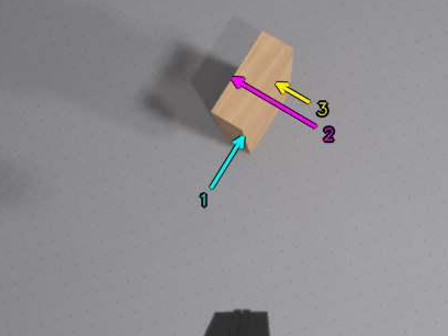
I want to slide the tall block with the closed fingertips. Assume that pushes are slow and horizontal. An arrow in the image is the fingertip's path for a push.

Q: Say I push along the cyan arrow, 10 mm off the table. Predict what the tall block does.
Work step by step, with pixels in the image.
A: The push goes from (211, 187) to (242, 137).
In the image, it goes mostly up.
The center of mass is at (256, 100). Projected to the push's height, it's at (257, 112).
The push's line passes through the center of mass.
Pushing up, through the center of mass, slides it with almost no turn.
Answer: It slides along with almost no turn.
